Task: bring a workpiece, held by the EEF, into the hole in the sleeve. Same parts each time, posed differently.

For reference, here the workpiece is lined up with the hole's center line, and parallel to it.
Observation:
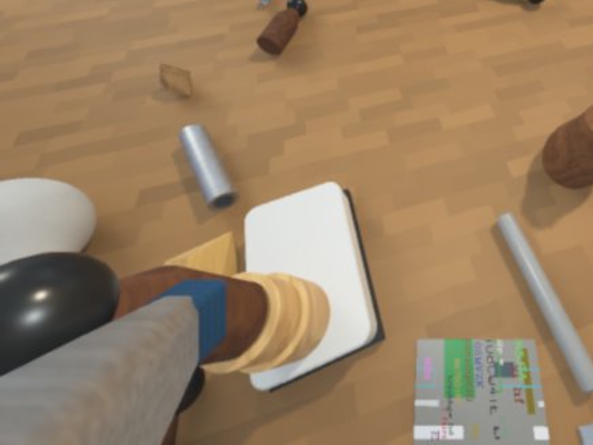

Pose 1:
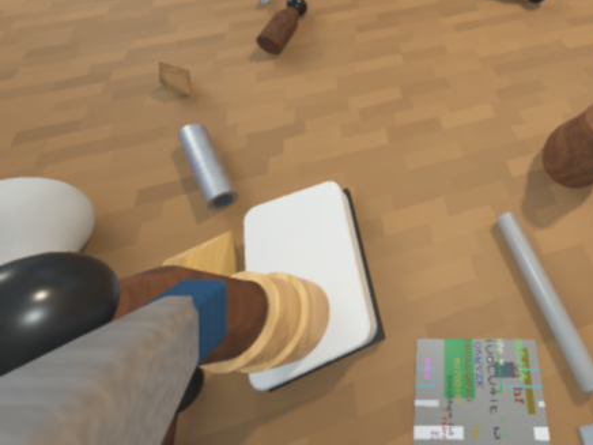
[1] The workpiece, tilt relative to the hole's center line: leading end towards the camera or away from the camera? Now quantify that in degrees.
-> 0 degrees

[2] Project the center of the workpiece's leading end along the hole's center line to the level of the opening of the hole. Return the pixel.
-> [233, 318]

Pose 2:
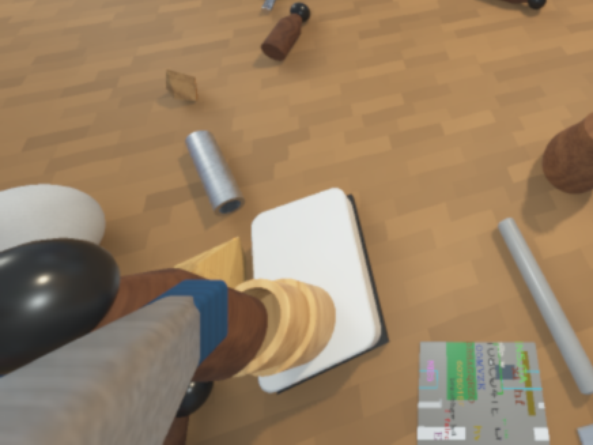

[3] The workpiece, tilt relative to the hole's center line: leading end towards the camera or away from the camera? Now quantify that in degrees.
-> 3 degrees towards

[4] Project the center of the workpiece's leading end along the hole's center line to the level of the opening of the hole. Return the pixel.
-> [245, 334]

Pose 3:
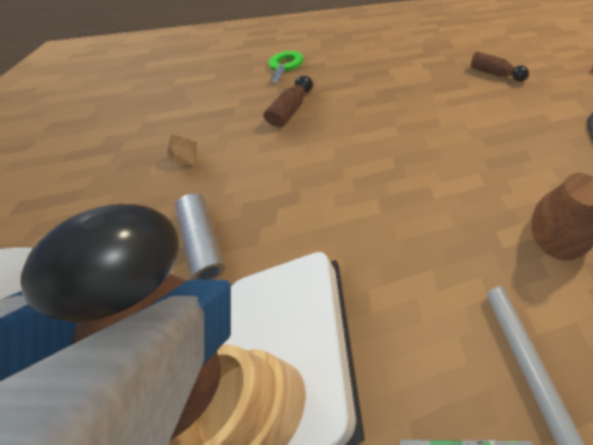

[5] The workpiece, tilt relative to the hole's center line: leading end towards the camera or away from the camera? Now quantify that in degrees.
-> 11 degrees away

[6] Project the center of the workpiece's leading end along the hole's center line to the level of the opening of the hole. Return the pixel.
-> [205, 398]

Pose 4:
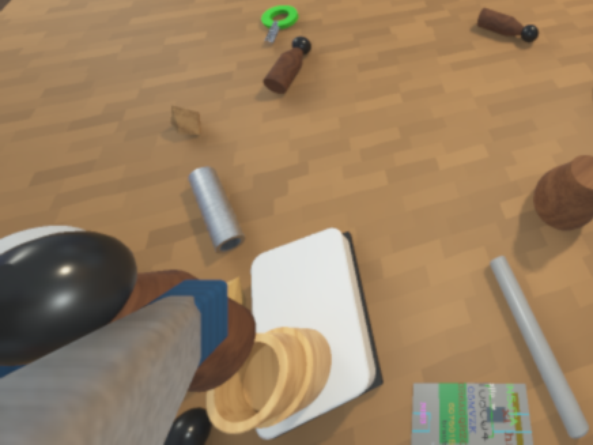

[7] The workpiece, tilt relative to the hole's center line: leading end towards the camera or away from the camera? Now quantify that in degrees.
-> 4 degrees away

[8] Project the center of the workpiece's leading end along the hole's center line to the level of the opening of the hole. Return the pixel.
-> [258, 343]

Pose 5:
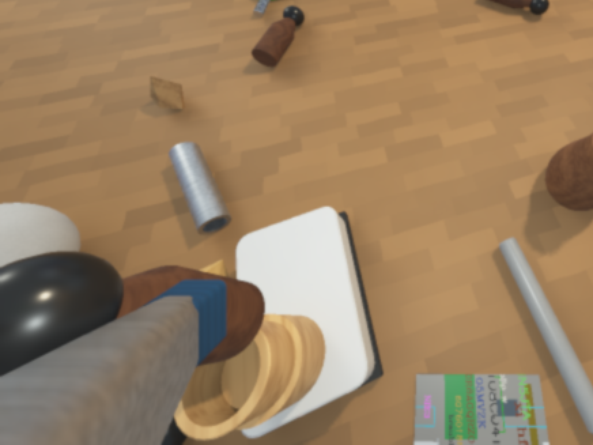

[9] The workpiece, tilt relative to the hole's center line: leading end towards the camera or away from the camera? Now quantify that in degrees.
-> 1 degree away

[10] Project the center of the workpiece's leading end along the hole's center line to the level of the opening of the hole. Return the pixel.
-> [233, 318]

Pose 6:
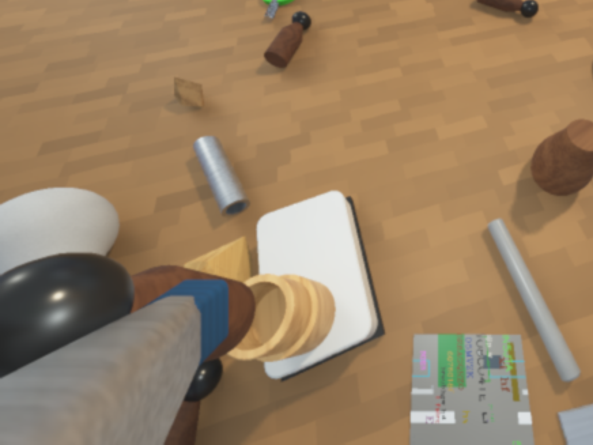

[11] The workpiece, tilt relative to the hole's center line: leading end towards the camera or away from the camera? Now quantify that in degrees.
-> 7 degrees away

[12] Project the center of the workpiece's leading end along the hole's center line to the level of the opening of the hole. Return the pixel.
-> [250, 318]

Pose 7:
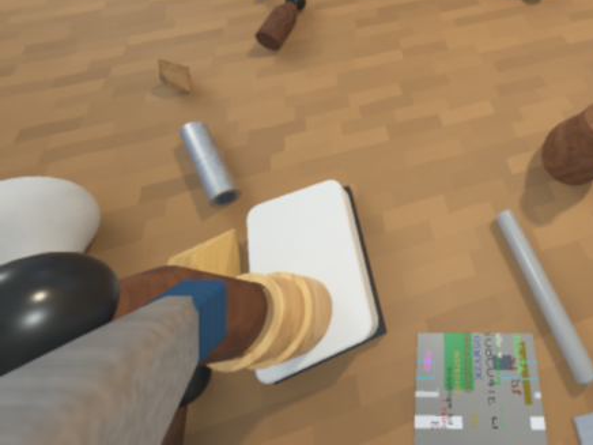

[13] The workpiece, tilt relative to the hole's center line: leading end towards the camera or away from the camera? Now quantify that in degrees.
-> 0 degrees

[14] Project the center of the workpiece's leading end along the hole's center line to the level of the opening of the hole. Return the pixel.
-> [240, 318]
